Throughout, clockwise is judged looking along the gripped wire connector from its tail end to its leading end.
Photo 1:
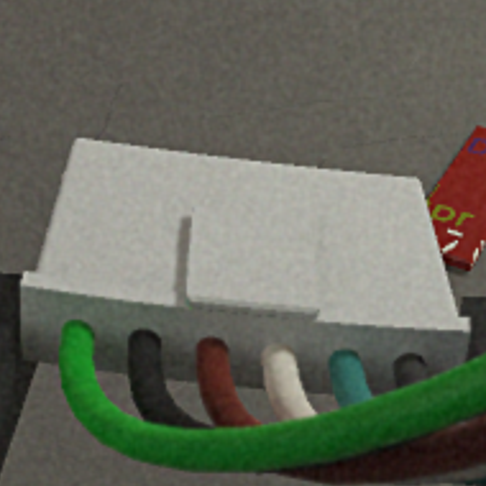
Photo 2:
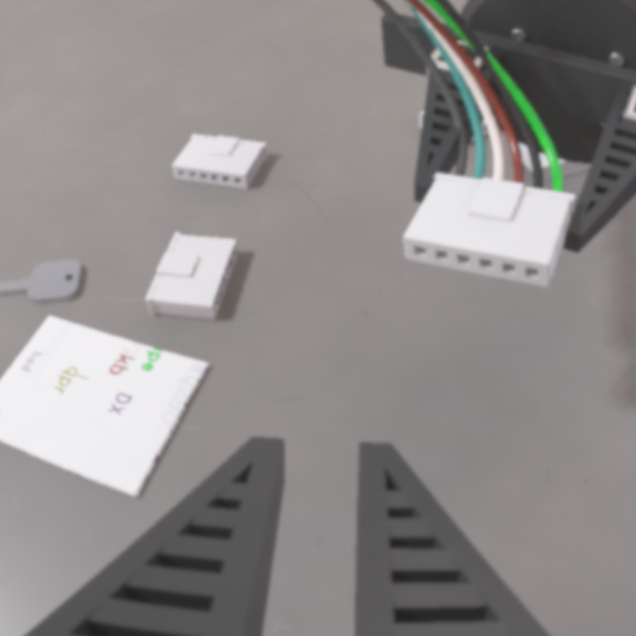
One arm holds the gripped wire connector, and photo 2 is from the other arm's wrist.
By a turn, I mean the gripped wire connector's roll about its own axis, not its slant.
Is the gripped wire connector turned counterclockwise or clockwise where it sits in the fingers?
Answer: clockwise

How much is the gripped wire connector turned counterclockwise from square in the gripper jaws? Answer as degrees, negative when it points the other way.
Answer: -7.0
